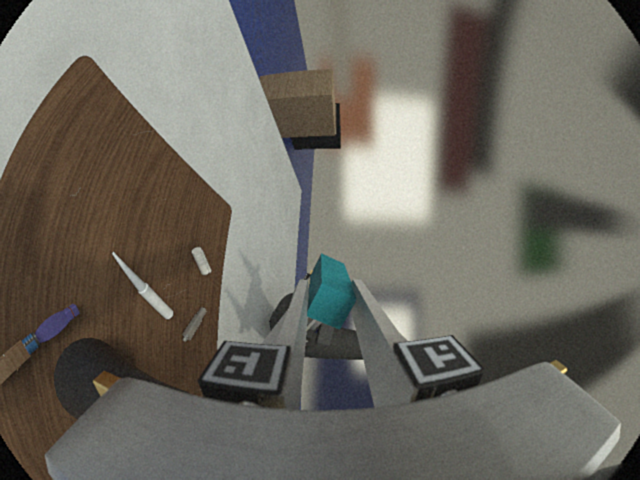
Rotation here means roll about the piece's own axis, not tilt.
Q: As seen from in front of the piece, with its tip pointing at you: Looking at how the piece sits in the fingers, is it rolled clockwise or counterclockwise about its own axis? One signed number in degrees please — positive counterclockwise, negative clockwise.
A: +25
